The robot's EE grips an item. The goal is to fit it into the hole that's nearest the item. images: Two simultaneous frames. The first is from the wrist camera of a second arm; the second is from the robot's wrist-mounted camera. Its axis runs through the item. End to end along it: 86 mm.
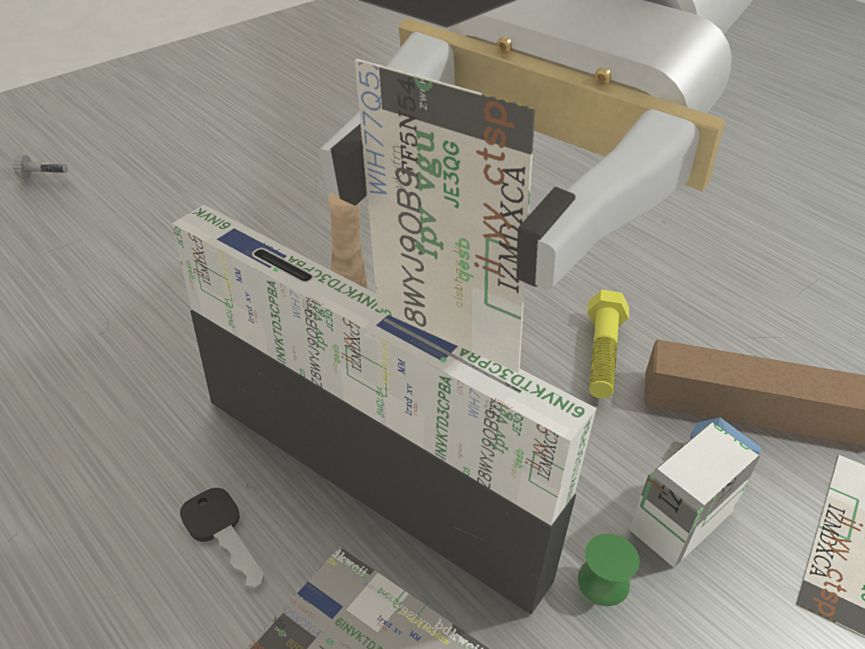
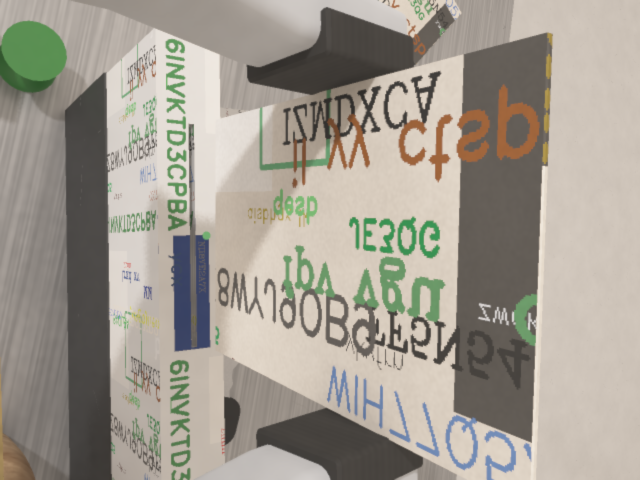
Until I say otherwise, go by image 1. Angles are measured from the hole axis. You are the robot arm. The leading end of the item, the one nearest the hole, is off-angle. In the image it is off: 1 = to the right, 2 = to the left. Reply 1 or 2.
1
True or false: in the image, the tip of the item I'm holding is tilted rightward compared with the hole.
True
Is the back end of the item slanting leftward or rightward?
It slants leftward.
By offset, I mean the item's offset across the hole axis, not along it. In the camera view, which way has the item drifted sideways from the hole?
To the left
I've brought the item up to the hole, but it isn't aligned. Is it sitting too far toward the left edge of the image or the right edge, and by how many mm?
The left edge, 1.7 mm
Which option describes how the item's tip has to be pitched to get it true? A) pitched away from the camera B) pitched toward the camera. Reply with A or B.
A
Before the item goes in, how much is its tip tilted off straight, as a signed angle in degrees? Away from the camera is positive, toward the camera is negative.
-2°
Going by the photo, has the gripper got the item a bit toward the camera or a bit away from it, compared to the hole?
A bit toward the camera, 2.0 mm.
